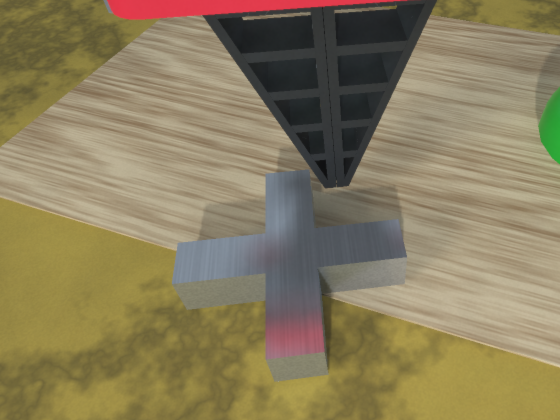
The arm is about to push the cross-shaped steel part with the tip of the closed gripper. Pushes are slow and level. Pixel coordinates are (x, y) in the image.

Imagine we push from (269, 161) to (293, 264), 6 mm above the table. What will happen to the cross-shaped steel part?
It slides along with almost no turn.
